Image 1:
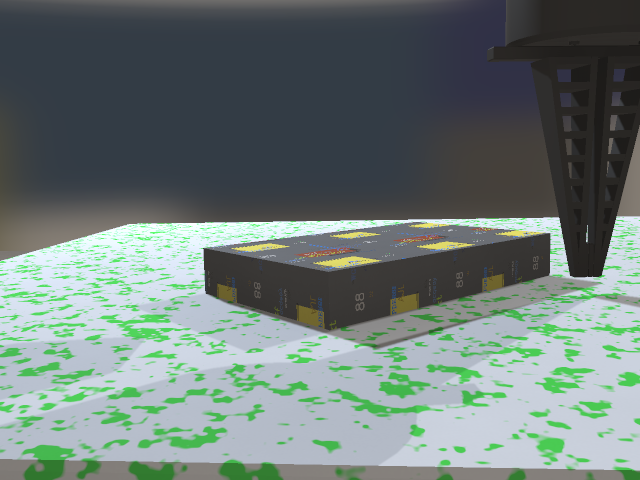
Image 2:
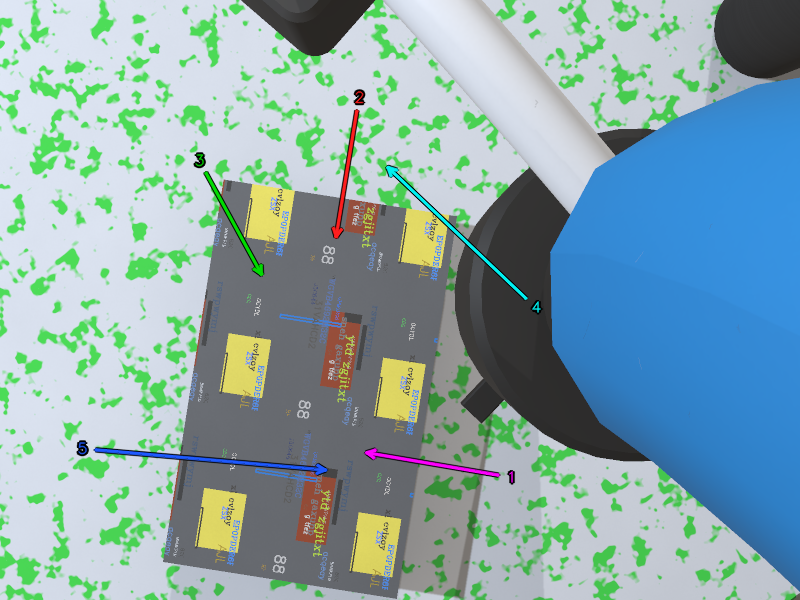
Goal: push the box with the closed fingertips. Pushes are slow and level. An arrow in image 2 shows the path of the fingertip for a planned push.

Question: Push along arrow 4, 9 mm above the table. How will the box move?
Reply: It slides, and turns counterclockwise by about 20° (seen from above).
